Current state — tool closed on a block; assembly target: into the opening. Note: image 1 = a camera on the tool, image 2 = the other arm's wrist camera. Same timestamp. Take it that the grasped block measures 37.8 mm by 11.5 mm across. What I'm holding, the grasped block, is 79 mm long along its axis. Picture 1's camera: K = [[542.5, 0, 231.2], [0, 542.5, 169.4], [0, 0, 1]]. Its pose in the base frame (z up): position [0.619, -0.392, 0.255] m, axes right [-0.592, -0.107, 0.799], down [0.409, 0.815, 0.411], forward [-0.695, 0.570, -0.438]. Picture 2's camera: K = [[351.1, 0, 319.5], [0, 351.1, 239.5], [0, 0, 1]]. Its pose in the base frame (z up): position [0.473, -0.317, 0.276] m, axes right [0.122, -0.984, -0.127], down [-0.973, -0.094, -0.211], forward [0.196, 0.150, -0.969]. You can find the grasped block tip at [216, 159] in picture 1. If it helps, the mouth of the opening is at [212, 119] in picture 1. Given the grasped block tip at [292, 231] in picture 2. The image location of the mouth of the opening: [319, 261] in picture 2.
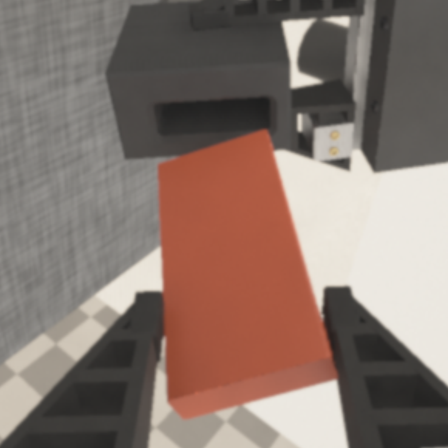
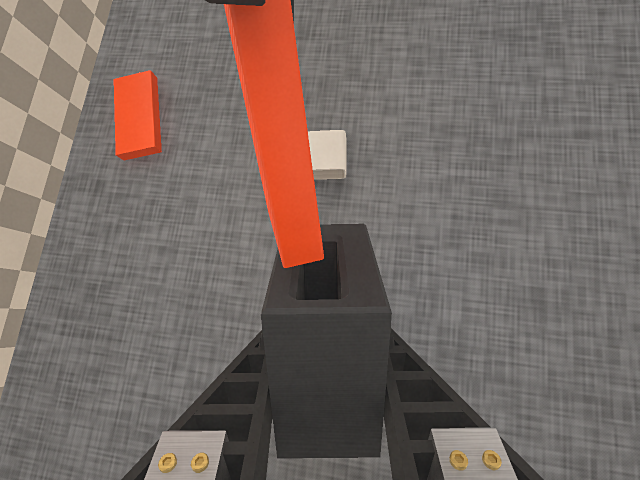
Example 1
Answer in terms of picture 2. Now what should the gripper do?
Tilt the block's rear end 6 degrees right and 6 degrees to the far side, pivoting on its tip. Turn it 14 degrees clockwise, as seen from its rear end. Shift the block 8.2 mm right. Then guide it straight in.

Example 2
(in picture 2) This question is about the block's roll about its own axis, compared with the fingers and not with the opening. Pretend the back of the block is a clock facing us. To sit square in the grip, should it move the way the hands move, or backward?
It should move the way the hands move, 15°.

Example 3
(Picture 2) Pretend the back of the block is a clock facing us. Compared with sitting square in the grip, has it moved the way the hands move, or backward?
It has moved backward, 15°.
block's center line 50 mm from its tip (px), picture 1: [236, 282]
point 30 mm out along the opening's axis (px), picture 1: [211, 174]
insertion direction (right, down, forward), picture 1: [-0.01, -0.61, 0.79]
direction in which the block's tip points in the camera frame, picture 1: [-0.13, -0.67, 0.73]
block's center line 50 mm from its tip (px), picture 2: [260, 54]
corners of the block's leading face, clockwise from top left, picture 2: [267, 210], [299, 203], [325, 259], [283, 268]
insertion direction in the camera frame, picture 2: [0.02, 0.90, 0.43]
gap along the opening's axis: 11.3 mm
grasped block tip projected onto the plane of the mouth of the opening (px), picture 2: [294, 263]
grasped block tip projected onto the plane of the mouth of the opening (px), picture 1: [216, 139]
